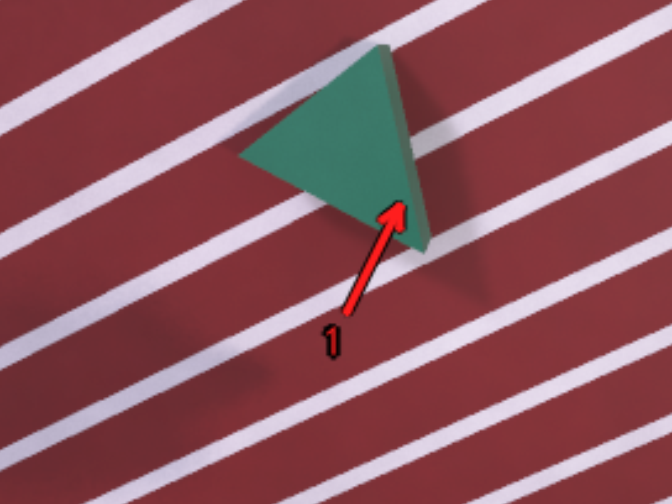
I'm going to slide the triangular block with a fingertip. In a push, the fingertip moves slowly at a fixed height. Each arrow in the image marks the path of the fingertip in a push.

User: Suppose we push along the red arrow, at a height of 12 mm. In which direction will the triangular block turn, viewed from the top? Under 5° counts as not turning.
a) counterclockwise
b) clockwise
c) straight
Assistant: a
